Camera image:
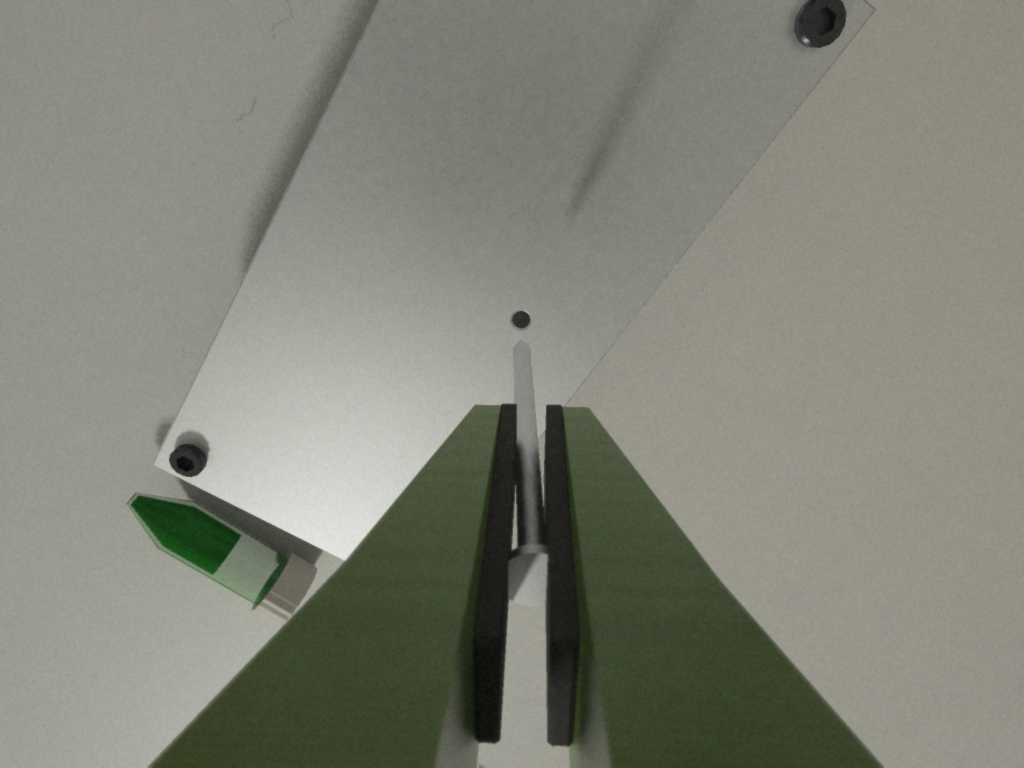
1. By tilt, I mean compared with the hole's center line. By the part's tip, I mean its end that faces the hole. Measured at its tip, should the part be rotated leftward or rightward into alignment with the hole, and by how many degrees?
Rightward, 2°
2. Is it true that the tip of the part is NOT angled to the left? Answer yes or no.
no
